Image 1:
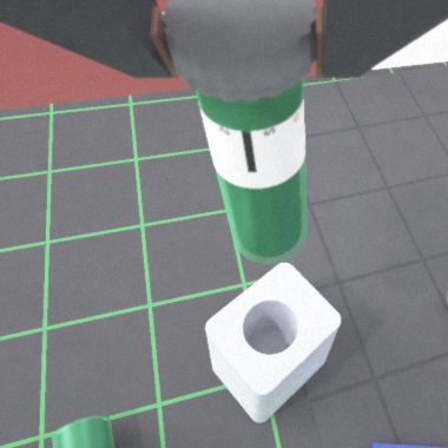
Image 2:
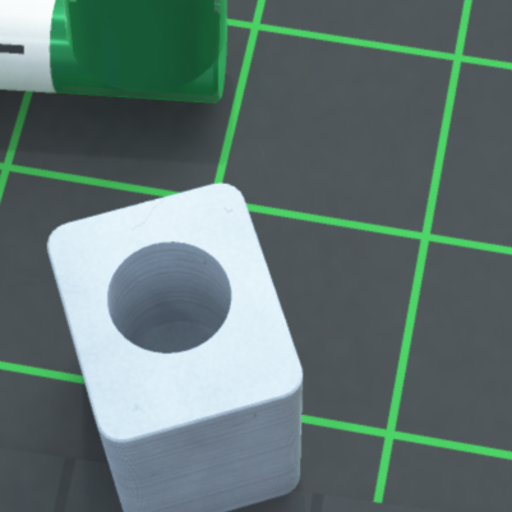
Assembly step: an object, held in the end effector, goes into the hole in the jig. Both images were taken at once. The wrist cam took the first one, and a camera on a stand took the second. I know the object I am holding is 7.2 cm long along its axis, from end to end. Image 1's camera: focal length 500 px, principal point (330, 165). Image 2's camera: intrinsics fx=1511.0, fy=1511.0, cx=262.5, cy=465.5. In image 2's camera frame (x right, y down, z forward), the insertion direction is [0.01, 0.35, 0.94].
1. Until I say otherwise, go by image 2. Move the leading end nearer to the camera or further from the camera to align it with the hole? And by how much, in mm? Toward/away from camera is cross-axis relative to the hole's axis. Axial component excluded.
Nearer, 1.8 mm
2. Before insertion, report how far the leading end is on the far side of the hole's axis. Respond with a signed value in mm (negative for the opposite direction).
+1.8
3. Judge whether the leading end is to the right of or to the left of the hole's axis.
Right
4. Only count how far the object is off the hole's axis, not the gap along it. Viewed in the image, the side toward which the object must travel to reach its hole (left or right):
Left
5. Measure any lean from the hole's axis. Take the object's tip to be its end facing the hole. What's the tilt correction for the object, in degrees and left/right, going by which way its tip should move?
4° right
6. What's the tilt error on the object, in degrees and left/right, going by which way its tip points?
4° left
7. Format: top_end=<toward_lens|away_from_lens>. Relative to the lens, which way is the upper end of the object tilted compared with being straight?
top_end=away_from_lens
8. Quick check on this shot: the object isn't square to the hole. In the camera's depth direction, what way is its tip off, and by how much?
Toward the camera, 5°
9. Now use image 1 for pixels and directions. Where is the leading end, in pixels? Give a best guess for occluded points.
(270, 232)
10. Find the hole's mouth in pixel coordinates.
(270, 326)
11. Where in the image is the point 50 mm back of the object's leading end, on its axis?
(253, 105)
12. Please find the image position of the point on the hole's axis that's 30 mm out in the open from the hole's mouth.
(273, 295)
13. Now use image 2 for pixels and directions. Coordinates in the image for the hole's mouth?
(169, 296)
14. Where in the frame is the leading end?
(146, 34)
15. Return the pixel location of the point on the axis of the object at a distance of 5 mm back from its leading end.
(145, 7)
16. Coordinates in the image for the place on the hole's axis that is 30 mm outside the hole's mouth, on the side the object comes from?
(155, 208)
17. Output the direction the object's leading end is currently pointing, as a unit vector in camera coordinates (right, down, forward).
[-0.04, 0.44, 0.90]
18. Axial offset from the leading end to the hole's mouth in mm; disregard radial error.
71.0 mm
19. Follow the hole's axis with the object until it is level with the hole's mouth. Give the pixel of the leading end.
(181, 285)
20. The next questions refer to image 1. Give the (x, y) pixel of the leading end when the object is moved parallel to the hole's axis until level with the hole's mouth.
(263, 324)
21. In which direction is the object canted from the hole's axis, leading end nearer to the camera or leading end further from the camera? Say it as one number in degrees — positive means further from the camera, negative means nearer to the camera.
0
